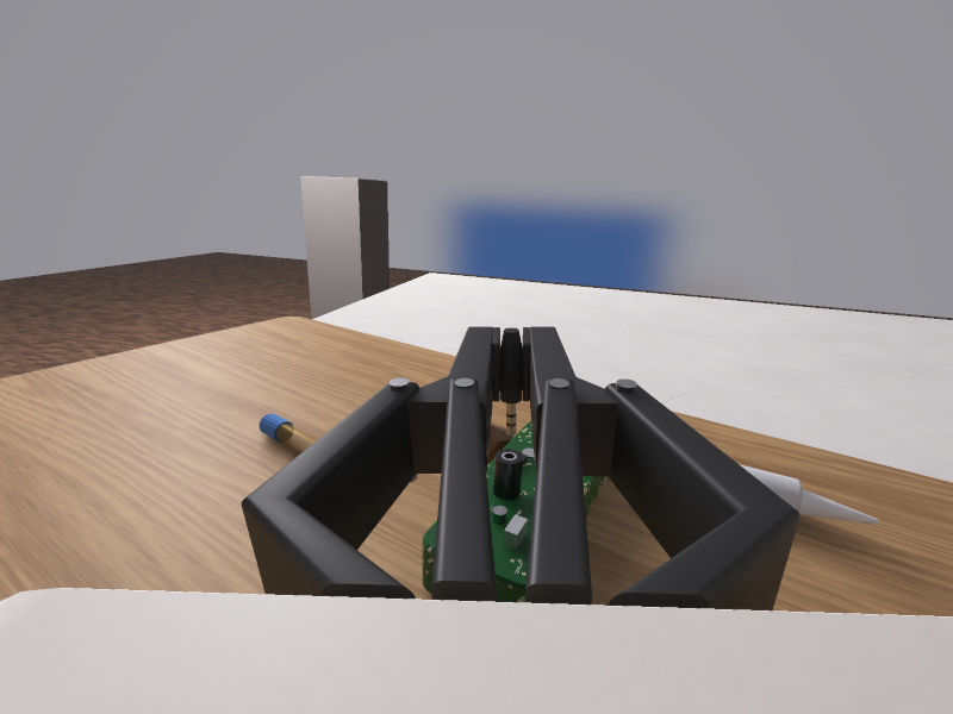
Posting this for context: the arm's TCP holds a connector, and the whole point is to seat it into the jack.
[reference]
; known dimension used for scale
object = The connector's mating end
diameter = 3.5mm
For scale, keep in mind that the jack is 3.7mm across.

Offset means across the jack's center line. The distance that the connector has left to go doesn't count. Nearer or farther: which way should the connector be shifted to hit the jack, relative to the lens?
Farther

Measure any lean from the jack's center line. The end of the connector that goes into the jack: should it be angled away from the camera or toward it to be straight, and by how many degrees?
Toward the camera, 3.6°

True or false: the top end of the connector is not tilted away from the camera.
True

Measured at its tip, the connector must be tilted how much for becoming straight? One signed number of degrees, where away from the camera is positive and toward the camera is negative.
-3.6°

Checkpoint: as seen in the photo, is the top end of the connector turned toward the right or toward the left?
left
